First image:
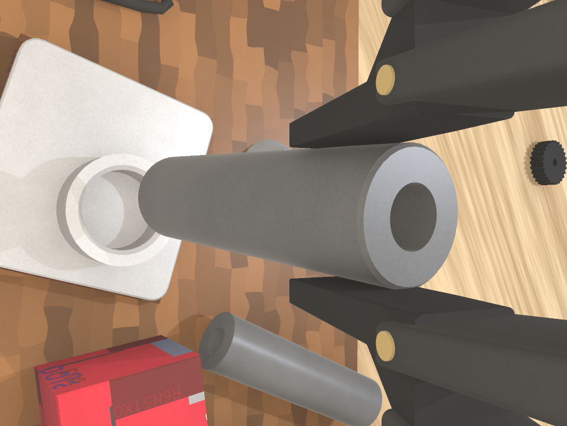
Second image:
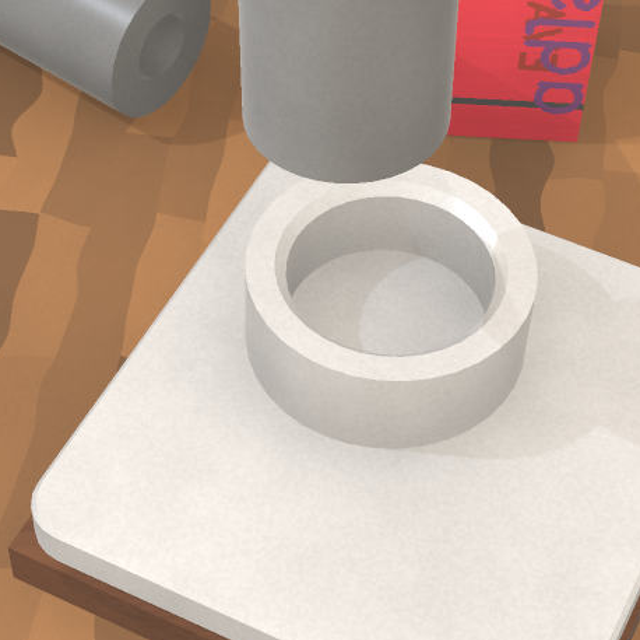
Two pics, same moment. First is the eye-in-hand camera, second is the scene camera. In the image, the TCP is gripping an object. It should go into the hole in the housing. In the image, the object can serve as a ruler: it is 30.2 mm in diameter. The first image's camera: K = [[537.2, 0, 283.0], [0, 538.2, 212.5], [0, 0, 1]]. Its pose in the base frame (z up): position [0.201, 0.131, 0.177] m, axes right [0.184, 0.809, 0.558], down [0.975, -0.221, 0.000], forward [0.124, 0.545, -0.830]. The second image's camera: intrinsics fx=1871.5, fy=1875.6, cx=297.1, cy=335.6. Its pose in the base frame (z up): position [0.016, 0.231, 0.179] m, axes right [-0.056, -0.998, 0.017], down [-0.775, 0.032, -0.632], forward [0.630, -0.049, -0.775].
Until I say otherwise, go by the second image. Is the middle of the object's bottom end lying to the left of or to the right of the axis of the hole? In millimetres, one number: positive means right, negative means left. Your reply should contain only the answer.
-8.4

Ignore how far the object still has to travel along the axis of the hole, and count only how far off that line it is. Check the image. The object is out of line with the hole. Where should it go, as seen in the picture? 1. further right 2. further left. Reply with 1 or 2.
1

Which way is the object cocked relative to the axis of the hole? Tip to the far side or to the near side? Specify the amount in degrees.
4° to the near side

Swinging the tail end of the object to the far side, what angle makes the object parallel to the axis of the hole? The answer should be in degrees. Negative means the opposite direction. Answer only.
-4

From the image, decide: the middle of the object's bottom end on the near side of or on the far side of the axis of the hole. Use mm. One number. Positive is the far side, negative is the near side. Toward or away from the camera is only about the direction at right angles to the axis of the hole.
-3.8

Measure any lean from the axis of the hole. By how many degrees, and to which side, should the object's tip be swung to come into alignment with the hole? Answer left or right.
2 degrees, left

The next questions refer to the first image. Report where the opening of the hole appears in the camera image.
[124, 209]

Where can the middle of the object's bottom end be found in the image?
[177, 197]

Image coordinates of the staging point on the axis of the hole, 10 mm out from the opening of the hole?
[132, 209]

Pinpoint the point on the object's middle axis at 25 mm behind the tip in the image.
[209, 200]

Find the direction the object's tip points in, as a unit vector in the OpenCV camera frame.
[-0.58, -0.06, 0.81]

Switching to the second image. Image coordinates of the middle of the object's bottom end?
[346, 113]

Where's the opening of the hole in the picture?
[391, 265]

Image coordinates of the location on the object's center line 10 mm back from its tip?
[347, 58]

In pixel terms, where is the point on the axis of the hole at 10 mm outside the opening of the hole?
[394, 223]

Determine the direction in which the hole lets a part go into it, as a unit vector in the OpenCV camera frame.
[-0.02, 0.63, 0.78]

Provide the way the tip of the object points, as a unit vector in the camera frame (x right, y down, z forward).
[0.01, 0.68, 0.73]

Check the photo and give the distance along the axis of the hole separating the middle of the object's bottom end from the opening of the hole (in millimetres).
36.8

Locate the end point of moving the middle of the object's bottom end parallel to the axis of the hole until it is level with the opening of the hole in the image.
[337, 279]

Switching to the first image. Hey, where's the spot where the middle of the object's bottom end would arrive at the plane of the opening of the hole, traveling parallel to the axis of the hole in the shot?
[143, 199]
